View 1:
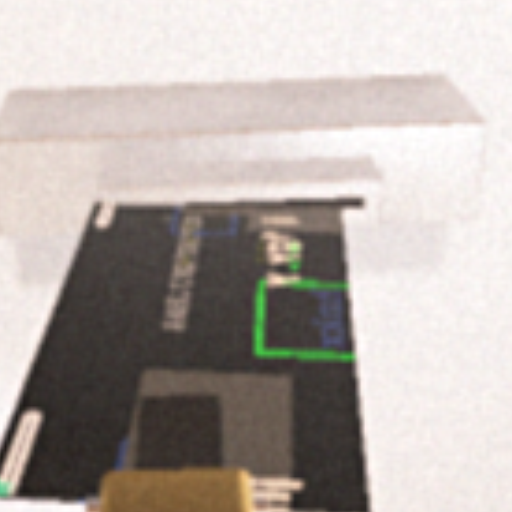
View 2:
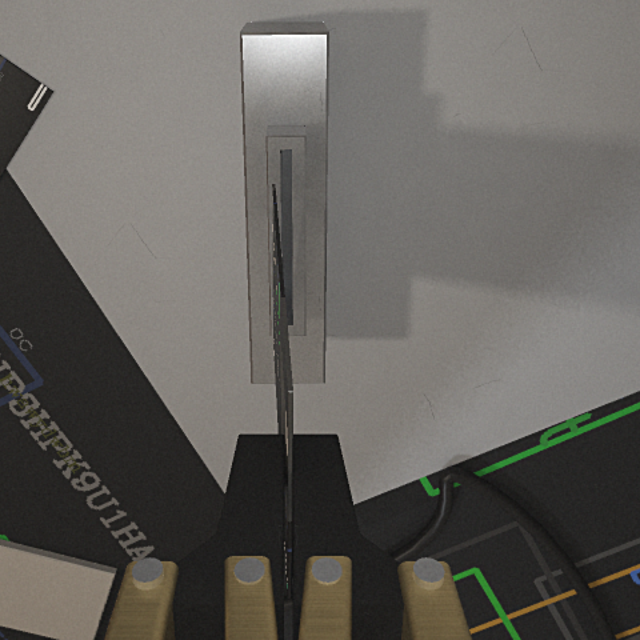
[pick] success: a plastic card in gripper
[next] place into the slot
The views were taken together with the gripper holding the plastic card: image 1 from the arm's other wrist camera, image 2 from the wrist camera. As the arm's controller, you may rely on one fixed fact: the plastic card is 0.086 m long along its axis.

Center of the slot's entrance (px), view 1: [240, 207]
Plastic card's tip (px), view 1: [216, 206]
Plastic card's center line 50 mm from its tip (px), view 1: [195, 347]
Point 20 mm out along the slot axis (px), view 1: [247, 249]
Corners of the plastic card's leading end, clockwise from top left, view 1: [100, 201], [336, 208], [336, 211], [100, 205]
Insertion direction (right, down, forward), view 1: [-0.02, -0.37, 0.93]
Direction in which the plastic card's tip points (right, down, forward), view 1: [0.11, -0.42, 0.90]
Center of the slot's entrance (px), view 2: [287, 241]
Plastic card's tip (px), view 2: [274, 268]
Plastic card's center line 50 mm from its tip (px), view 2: [281, 379]
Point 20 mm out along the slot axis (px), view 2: [286, 268]
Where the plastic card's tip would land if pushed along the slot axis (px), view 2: [274, 258]
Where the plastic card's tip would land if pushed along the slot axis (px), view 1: [215, 193]
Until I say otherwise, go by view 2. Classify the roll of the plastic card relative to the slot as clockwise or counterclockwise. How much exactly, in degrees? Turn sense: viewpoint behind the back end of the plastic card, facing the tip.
Clockwise, 1°
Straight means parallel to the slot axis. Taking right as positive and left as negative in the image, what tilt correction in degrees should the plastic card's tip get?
3°
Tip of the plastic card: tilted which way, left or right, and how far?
3° to the left
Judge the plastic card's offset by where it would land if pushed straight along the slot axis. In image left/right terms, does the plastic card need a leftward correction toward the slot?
No
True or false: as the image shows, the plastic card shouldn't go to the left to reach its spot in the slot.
True
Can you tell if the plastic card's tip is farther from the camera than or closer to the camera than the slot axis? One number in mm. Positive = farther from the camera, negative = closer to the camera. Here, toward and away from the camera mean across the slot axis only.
6
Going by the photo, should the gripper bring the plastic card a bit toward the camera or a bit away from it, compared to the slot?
A bit toward the camera, 6 mm.
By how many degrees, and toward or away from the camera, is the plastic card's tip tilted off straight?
7 degrees, toward the camera.
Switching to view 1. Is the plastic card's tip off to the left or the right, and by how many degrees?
The right, 7°
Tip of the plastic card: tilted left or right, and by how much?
Right by 7°
